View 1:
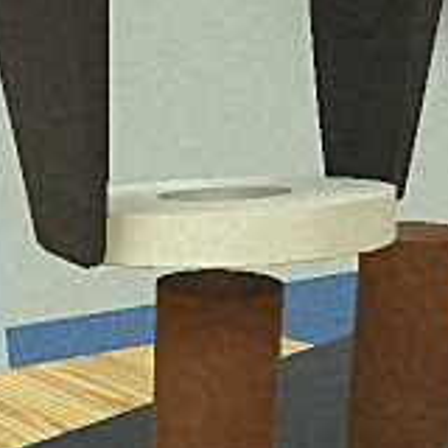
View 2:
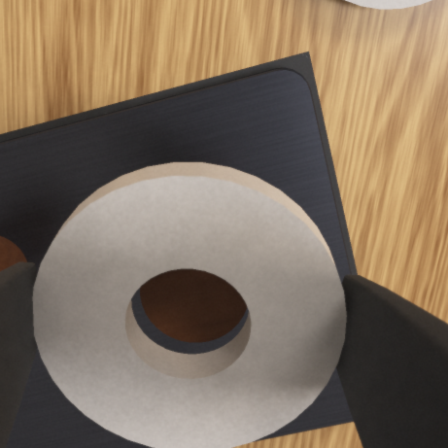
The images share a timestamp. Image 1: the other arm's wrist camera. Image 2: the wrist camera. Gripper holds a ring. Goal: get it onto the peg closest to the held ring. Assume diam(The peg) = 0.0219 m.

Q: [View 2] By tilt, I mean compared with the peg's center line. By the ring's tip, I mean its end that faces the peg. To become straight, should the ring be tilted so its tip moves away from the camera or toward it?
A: It should be tilted so its tip moves away from the camera.
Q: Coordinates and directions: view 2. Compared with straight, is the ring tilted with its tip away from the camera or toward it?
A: It's tilted with its tip toward the camera.
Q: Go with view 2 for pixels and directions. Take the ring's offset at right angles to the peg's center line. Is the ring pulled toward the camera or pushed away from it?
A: pulled
